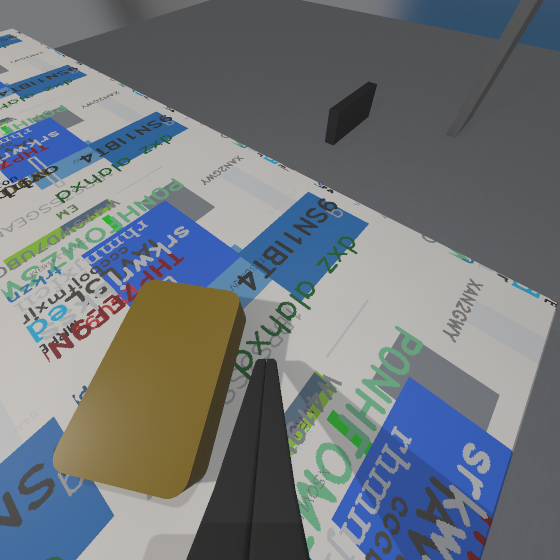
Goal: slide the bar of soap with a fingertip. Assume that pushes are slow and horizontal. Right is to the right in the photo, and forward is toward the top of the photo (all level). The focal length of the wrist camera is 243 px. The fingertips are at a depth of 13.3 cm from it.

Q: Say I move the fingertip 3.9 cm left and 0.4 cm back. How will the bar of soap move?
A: It slides along with almost no turn.

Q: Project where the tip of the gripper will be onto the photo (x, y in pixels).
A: (193, 368)
